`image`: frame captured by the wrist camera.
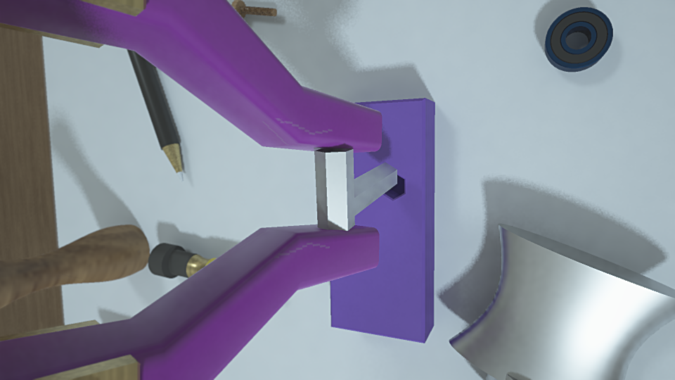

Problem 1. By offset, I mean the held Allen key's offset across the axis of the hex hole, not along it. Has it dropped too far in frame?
No
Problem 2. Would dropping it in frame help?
Yes
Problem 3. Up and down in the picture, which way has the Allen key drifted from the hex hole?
Up
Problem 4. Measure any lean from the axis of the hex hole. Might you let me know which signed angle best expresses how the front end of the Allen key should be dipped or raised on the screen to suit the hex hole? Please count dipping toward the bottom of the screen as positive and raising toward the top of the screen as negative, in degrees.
+7°
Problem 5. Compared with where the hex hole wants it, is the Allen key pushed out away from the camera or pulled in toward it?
Pulled in
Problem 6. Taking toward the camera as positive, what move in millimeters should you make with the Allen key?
-2 mm
